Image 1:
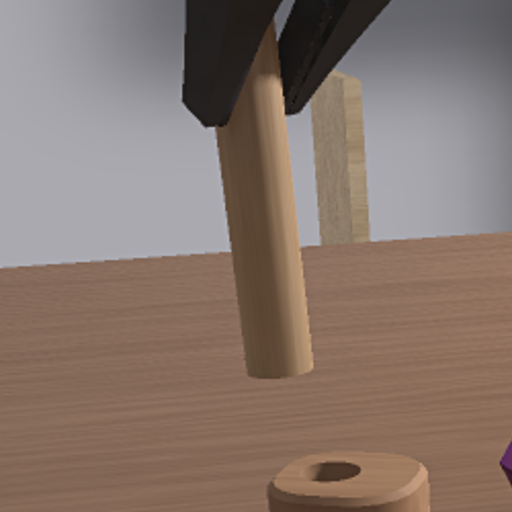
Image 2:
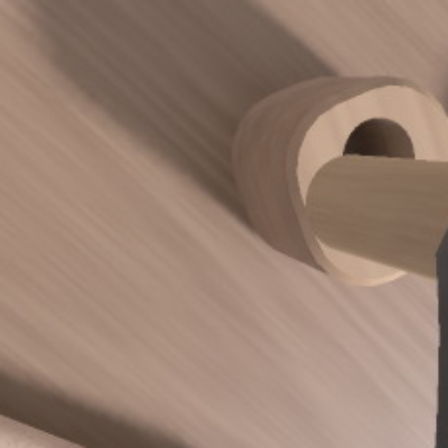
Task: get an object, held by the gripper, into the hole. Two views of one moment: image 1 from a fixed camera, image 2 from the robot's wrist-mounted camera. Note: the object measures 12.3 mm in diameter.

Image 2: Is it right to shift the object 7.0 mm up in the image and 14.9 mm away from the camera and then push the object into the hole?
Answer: No. Tilt the object's back end 2° down in the image, pivoting on its leading end. Then make that move, and guide it straight in.

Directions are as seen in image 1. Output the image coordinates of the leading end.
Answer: [280, 370]

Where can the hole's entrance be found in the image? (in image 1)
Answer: [330, 471]

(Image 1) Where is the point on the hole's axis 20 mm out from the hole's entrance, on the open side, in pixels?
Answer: [323, 375]

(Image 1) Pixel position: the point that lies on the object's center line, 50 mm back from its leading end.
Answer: [246, 87]

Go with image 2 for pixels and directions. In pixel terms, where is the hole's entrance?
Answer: [379, 158]

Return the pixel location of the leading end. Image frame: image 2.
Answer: [350, 203]

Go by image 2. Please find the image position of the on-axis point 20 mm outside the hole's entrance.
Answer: [440, 168]

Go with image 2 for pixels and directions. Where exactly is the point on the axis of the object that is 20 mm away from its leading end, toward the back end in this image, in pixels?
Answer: [421, 217]

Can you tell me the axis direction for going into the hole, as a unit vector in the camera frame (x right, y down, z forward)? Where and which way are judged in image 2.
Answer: [-0.04, -0.15, 0.99]

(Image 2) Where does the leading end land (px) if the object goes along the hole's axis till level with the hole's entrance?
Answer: [282, 185]

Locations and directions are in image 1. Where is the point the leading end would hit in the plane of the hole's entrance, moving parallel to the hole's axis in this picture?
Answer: [291, 498]

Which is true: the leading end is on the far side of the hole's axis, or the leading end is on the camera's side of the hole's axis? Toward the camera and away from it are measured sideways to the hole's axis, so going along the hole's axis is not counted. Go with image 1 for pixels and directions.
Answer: Camera's side

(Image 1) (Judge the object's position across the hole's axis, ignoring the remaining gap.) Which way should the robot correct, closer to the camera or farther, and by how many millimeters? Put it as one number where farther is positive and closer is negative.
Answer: +14.4 mm
